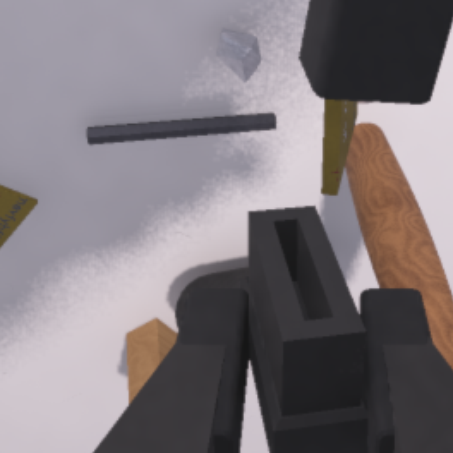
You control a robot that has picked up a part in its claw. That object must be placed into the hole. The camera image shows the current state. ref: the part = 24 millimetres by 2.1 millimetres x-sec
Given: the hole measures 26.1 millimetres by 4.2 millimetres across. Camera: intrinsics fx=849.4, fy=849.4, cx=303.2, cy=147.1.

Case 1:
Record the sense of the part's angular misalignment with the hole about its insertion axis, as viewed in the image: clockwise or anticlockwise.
clockwise
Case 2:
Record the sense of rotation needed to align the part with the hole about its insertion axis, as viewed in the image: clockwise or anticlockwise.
anticlockwise
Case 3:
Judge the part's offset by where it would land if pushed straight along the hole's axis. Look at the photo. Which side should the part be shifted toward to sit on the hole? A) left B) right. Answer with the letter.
A
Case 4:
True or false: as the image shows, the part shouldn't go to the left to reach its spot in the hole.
False
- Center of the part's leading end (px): [340, 152]
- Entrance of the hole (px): [300, 265]
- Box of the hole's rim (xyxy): [273, 218, 333, 320]
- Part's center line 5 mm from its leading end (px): [342, 120]
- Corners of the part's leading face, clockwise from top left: [343, 115], [357, 116], [337, 196], [321, 195]
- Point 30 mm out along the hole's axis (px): [304, 85]
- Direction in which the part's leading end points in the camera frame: [-0.02, 0.89, 0.46]
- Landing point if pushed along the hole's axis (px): [335, 276]
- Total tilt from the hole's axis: 0 degrees
